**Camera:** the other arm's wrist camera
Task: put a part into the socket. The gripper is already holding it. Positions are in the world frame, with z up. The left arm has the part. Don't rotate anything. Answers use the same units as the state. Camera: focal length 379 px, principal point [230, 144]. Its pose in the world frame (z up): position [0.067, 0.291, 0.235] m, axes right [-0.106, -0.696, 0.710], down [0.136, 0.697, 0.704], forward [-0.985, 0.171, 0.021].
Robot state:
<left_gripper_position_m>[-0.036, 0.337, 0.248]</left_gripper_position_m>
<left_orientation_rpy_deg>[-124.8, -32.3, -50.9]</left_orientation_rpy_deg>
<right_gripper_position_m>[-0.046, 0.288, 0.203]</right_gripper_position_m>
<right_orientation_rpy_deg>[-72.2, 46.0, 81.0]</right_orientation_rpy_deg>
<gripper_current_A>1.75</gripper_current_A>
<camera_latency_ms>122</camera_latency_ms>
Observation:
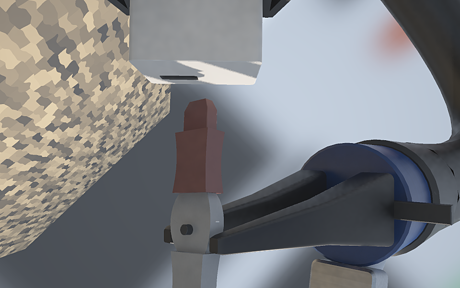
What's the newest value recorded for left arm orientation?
[-124.8, -32.3, -50.9]
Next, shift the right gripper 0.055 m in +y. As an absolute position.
[-0.046, 0.343, 0.203]
